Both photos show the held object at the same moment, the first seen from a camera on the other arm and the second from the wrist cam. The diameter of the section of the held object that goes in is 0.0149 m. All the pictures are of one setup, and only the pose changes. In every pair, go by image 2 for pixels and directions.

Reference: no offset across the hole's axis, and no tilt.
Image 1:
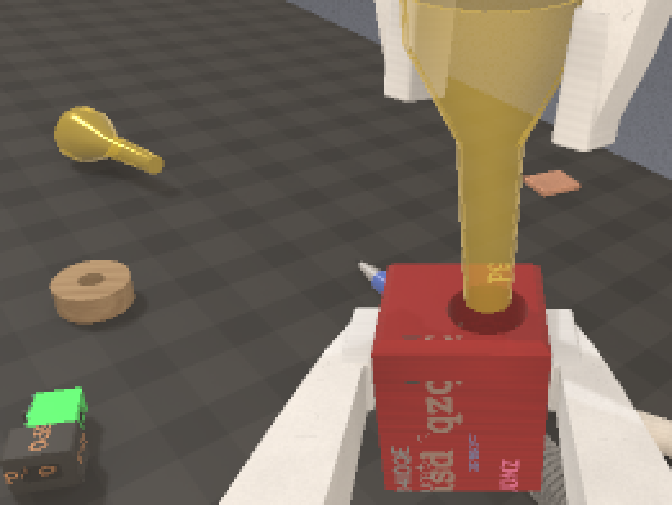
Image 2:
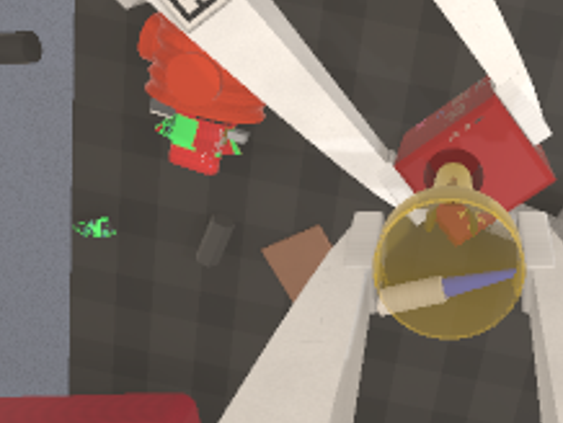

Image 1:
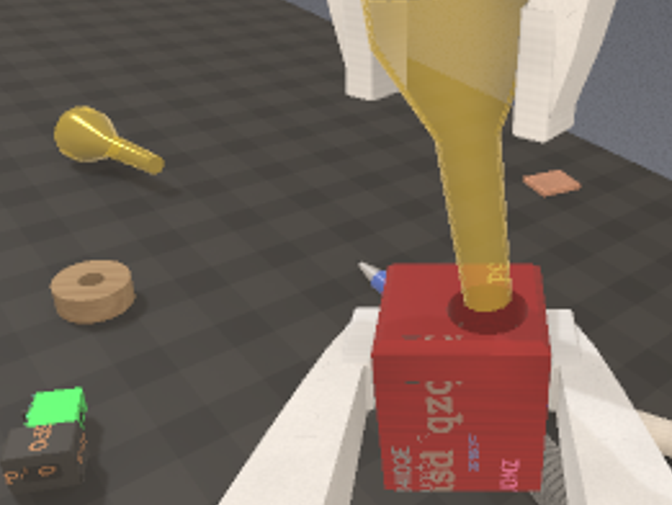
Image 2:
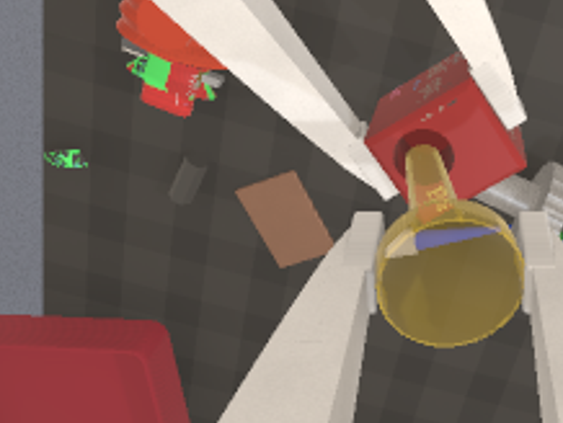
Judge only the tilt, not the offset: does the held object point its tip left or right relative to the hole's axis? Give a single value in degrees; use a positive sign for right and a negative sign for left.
-8.9
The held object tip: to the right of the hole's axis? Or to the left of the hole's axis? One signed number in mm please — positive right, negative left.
0.0
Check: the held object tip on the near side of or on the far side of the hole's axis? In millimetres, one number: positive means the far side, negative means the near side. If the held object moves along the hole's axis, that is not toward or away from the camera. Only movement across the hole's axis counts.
0.0

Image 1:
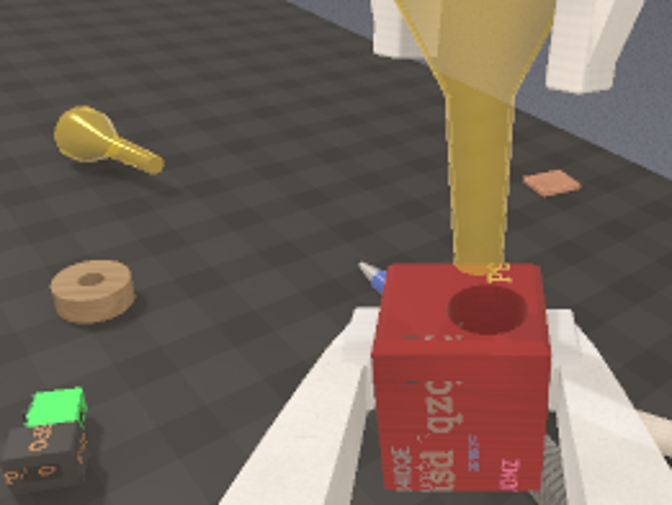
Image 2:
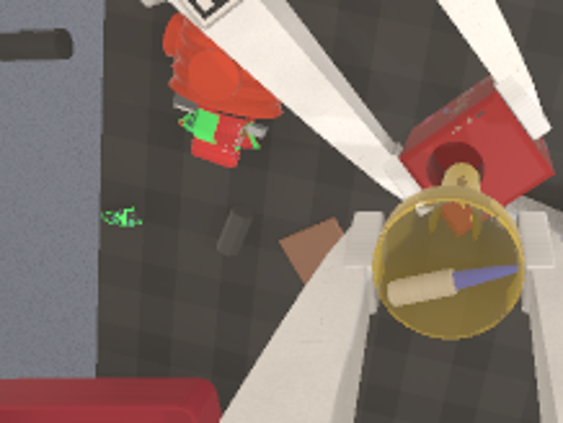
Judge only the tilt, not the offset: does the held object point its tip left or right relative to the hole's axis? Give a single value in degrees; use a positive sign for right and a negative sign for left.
0.0
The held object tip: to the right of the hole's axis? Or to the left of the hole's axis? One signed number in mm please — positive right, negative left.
2.8
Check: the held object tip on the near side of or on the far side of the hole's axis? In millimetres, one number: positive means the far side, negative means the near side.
-0.6

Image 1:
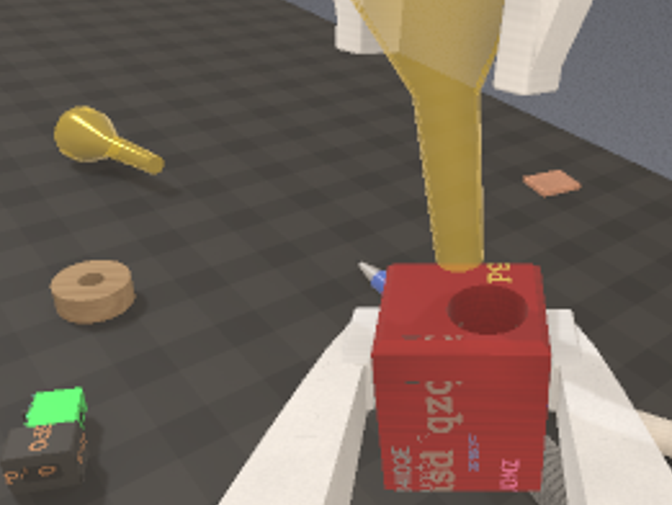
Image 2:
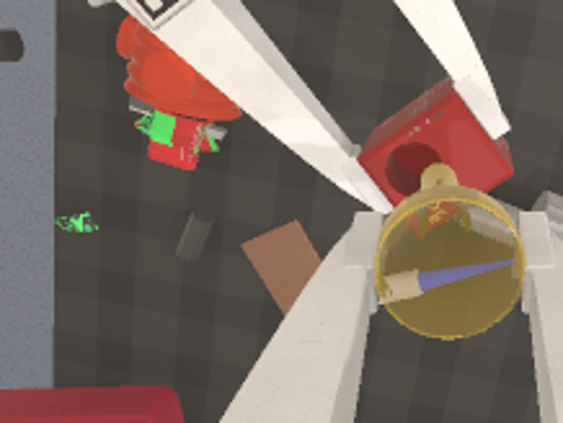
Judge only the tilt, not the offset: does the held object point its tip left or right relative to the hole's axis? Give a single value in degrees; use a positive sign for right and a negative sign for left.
-4.0
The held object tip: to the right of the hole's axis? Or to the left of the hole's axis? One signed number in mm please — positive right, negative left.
8.8

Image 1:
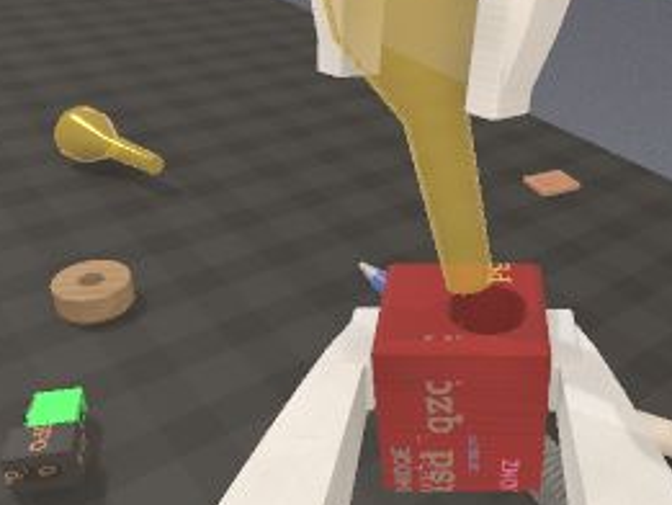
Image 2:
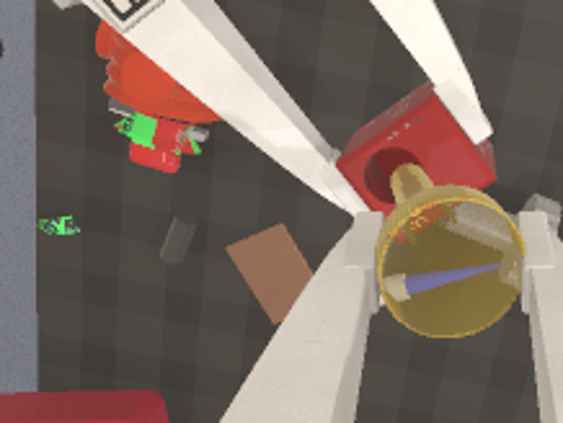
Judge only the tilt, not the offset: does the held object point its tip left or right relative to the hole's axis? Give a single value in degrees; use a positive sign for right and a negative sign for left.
-12.0
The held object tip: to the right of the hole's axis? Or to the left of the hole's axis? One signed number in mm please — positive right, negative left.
5.1
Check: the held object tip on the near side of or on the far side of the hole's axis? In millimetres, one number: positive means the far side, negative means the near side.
-1.6

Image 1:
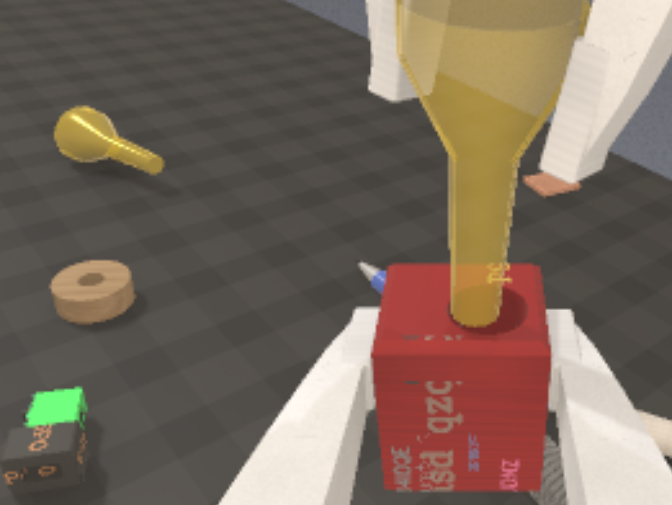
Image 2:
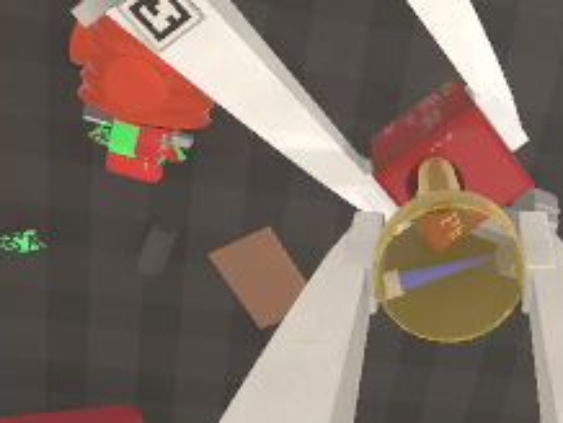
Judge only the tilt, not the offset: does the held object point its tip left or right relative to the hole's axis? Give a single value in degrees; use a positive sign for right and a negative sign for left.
3.1
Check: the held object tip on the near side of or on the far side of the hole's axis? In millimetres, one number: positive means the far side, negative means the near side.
-5.4
